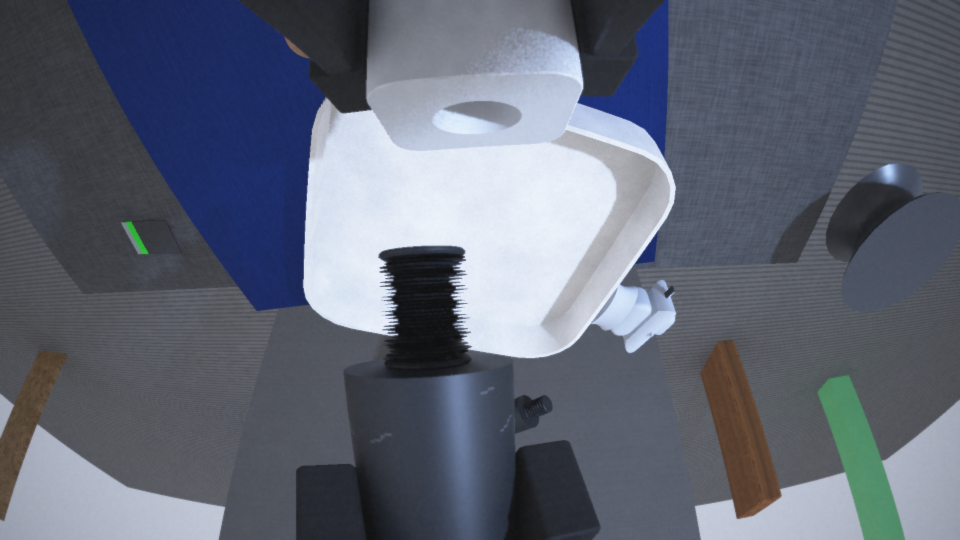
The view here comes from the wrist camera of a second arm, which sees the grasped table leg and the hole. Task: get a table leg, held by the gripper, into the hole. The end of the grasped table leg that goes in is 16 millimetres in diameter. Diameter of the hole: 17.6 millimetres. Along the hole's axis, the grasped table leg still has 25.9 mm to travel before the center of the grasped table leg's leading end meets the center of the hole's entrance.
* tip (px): [421, 250]
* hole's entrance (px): [477, 118]
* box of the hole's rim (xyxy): [432, 100, 521, 134]
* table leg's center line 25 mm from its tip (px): [430, 391]
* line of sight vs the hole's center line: 68 degrees
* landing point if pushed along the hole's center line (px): [416, 113]
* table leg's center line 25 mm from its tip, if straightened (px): [430, 391]

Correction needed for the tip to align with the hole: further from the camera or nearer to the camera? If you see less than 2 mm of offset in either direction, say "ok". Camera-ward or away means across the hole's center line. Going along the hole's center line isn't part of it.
further

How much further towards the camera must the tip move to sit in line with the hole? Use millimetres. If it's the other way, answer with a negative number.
-4.5
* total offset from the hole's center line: 12.3 mm
